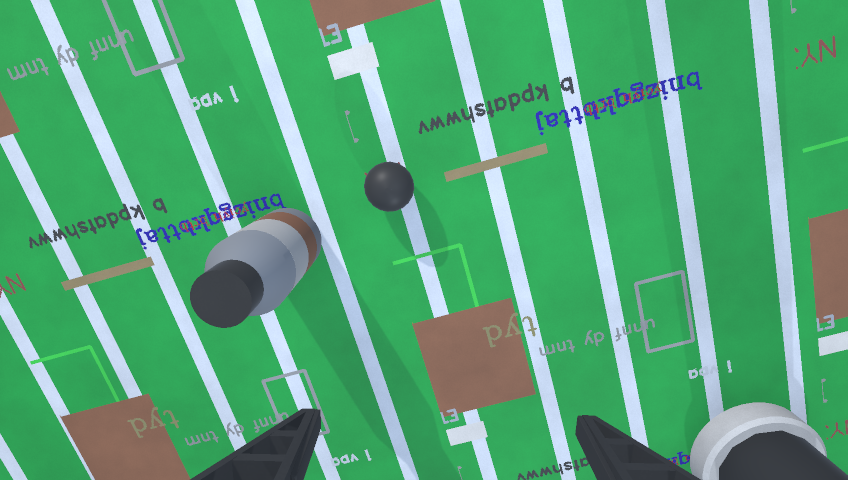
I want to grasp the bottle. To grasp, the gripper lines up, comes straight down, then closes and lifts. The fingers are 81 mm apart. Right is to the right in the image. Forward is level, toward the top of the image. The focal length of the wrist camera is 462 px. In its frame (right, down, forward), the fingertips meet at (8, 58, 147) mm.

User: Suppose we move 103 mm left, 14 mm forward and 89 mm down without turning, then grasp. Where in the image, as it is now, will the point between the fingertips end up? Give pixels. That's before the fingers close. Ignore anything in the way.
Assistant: (232, 285)

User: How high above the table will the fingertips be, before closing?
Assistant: 88 mm

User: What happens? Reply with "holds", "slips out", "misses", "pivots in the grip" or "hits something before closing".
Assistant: holds
